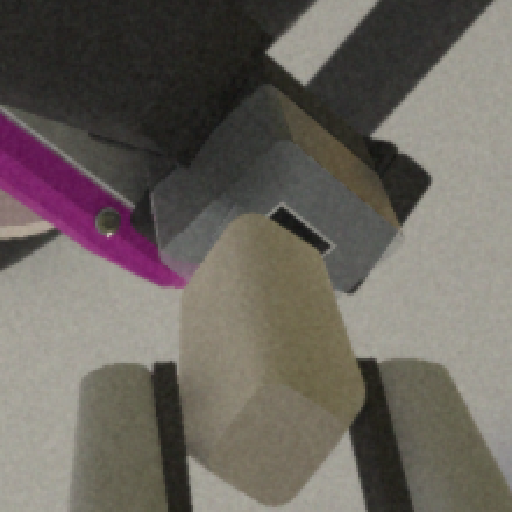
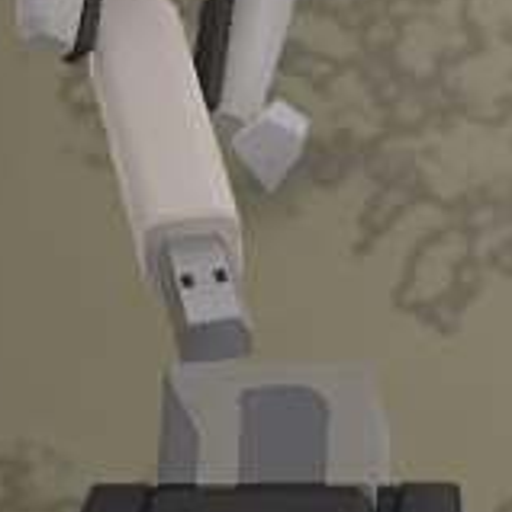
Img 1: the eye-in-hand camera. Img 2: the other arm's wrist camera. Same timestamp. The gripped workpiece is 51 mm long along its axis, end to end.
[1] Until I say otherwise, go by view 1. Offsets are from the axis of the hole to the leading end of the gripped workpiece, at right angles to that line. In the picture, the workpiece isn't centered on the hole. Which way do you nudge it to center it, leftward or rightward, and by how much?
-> Rightward, 3.8 mm
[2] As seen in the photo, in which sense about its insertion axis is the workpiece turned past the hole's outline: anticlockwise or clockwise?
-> anticlockwise
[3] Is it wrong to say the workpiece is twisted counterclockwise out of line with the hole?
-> No
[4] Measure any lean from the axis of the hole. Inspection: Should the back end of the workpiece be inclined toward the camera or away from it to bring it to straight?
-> The back end should be inclined 19° away from the camera.
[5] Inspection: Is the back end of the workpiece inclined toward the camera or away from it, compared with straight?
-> The back end is inclined 19° toward the camera.
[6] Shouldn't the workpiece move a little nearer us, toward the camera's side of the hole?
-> No
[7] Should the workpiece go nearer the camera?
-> No
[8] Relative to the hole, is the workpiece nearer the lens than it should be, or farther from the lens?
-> Nearer
